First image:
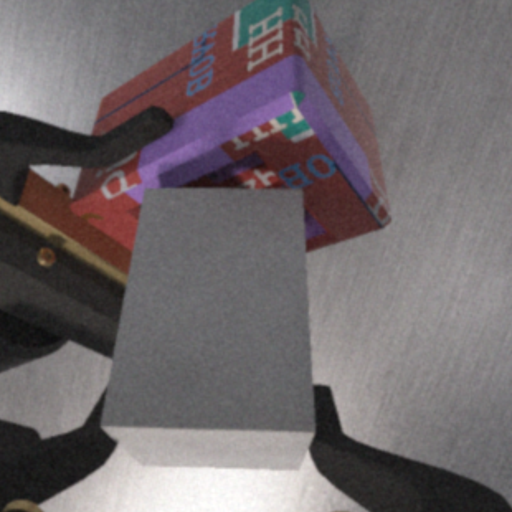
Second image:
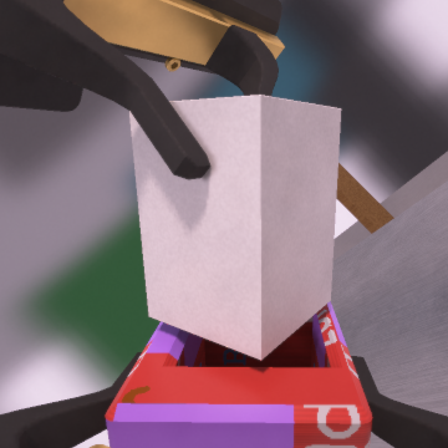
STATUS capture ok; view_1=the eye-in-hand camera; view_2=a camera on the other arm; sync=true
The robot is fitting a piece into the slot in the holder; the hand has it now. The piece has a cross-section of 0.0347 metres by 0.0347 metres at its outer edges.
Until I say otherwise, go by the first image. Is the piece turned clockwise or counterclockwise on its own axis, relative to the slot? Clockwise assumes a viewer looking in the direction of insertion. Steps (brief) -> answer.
Across its leading end, its midline runs from [157, 233] to [296, 234]
Matched to the slot, that would run from [174, 253] to [287, 210]
So it's rolled about 33° clockwise
Answer: Clockwise
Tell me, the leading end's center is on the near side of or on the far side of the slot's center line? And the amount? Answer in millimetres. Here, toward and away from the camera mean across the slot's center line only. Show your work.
The first image: leading end at [226, 233], slot at [234, 225]
The second image: leading end at [244, 308], slot at [255, 323]
Let g be the gap along the axis, d the offset away from the first image's camera, and s the offset to the right in the first image
s ≈ -1.8 mm
In the first image it looks 2.1 mm out along the axis: 0.81 g + 0.59 d + 0.01 s = 2.1
In the second image it looks 4.0 mm out along the axis: 0.88 g - 0.3 d + 0.37 s = 4.0
Solving: g = 4.4 mm, d = -2.5 mm
Answer: Near side, 2.5 mm
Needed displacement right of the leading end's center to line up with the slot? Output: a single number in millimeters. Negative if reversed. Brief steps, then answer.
Leading end at [226, 233], slot at [234, 225]
Gap along the axis ≈ 4.4 mm
Pushed straight in, it lands at [227, 219]
Its miss has a component of 7.0 px left
Scale that way ≈ 3.9 px/mm
Offset = 7.0 / 3.9 = 1.8 mm
Answer: 1.8
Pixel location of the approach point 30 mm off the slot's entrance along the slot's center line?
[229, 334]
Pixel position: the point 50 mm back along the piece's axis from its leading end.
[214, 447]
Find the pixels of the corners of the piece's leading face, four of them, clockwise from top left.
[144, 187], [302, 188], [292, 270], [168, 269]
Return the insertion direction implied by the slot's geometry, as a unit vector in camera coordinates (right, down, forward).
[0.03, -0.82, 0.57]
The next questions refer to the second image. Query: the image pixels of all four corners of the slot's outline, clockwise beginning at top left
[202, 296], [313, 296], [331, 362], [173, 361]
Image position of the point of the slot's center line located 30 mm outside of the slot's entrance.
[255, 214]
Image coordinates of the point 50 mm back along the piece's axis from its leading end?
[241, 110]
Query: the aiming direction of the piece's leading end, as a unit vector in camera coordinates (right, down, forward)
[0.00, 0.96, 0.28]
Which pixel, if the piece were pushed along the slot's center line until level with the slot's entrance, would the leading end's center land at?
[244, 323]
